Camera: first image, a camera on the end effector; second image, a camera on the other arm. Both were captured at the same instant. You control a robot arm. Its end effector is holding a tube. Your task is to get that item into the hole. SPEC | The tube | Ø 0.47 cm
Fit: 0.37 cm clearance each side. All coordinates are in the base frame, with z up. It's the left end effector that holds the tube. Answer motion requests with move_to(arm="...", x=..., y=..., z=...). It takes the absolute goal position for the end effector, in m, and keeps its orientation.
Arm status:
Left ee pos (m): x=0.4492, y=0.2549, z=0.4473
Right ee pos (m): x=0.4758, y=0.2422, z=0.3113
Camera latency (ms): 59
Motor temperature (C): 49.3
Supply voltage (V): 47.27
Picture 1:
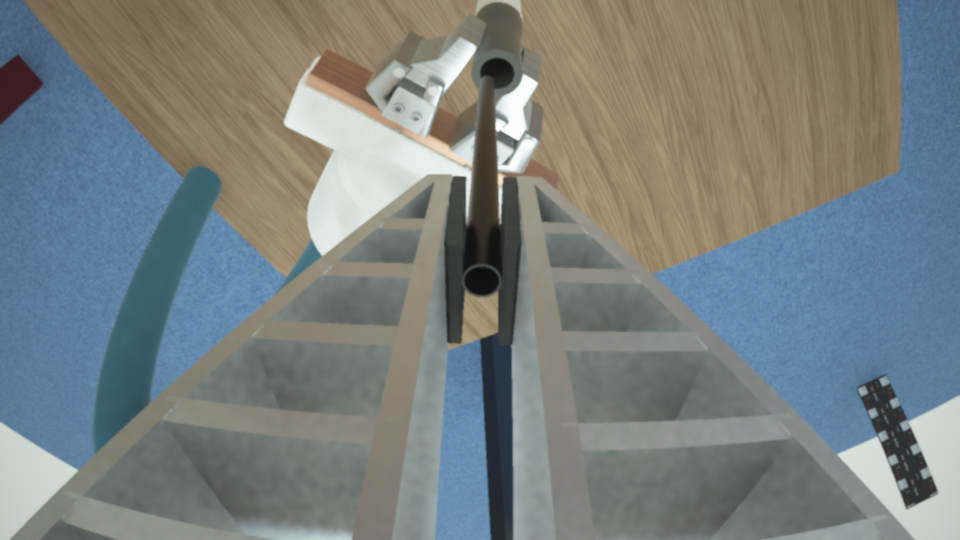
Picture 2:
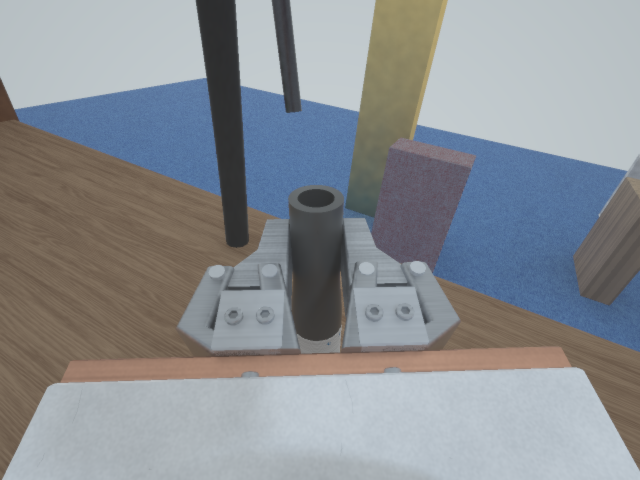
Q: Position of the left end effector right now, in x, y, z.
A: x=0.4492, y=0.2549, z=0.4473
